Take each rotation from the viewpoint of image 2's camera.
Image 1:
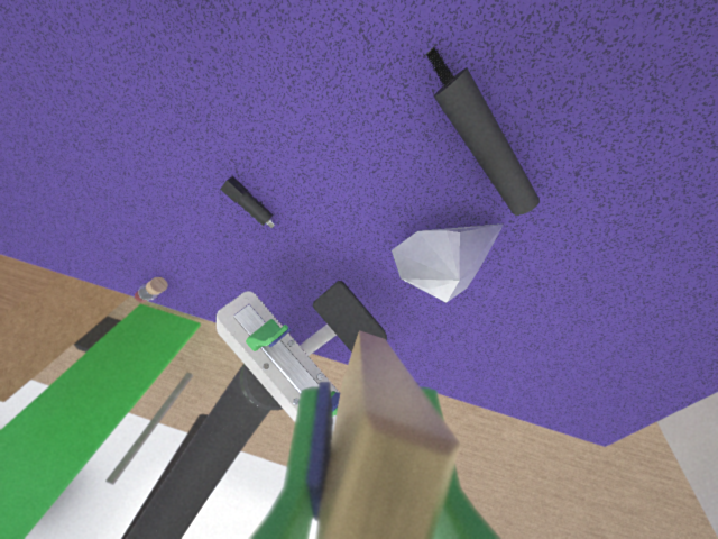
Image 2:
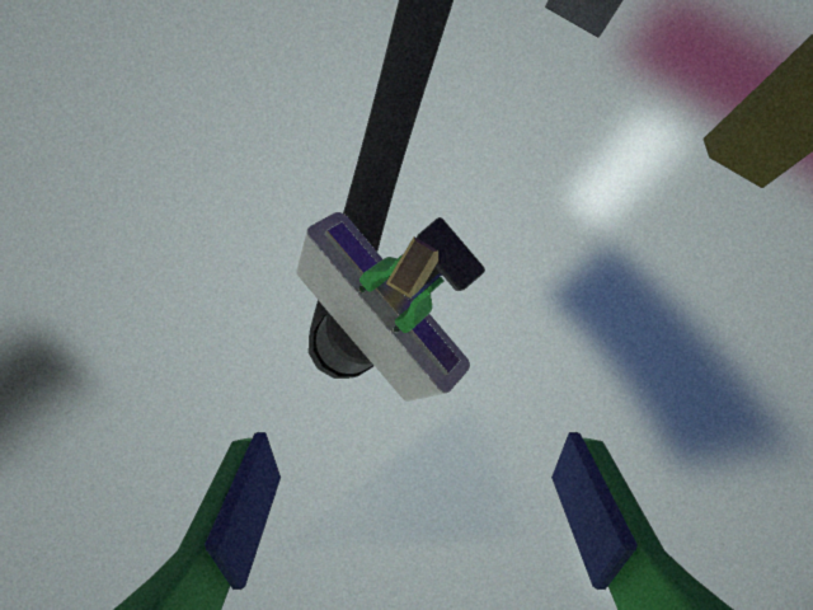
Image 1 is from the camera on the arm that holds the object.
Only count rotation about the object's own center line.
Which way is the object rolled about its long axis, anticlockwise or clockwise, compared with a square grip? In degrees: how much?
Anticlockwise, 18°

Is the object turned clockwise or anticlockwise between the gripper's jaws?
Anticlockwise
